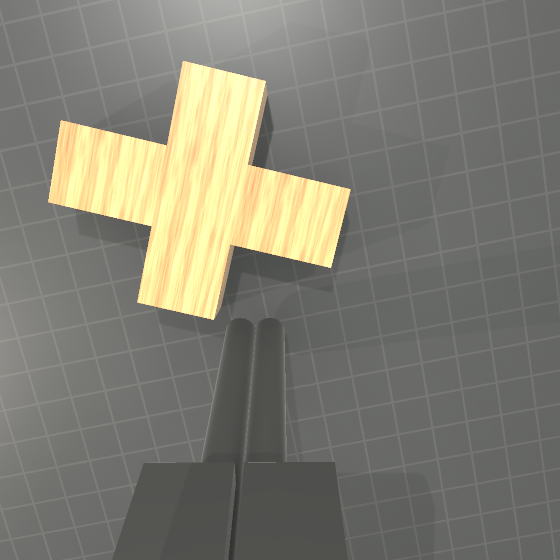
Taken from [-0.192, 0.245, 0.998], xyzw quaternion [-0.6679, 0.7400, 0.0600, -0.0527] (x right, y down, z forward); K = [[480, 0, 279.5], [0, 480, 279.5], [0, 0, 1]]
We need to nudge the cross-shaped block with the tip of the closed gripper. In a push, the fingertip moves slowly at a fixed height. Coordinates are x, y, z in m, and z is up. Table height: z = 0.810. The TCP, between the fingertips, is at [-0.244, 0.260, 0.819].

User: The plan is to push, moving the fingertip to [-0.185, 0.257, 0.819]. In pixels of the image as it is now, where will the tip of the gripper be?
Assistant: [246, 187]

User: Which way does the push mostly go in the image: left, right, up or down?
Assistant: up

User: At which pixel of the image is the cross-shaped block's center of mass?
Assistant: [203, 196]

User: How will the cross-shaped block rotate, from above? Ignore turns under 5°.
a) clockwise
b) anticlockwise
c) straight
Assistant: b

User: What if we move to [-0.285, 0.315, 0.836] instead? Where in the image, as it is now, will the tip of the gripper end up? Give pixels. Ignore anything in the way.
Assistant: [116, 480]
